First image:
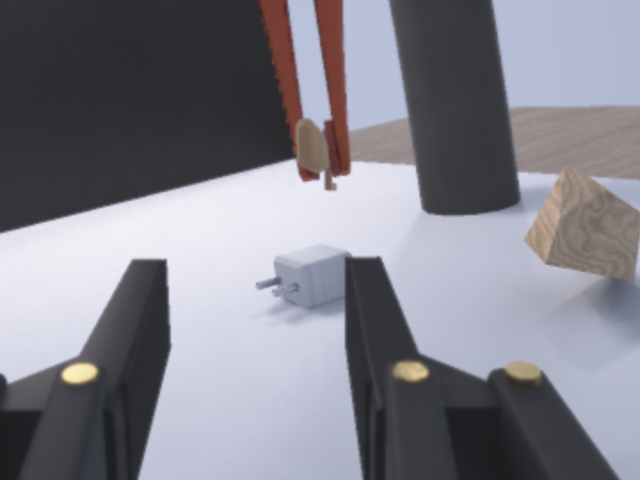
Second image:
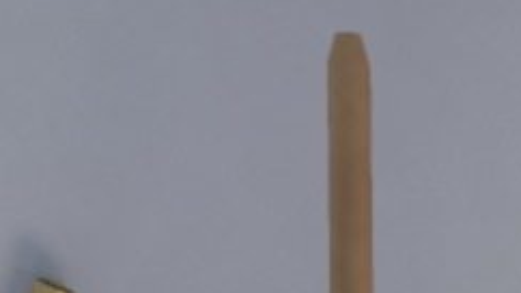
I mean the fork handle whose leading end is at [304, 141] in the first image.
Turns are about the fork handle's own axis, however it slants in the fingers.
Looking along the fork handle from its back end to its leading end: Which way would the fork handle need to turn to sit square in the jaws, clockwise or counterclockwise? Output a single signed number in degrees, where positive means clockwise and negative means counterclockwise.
8

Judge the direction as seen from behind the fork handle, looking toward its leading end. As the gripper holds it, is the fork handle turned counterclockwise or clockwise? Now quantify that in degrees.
Counterclockwise, 8°

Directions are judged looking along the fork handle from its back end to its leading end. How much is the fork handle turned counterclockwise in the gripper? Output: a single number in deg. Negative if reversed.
8
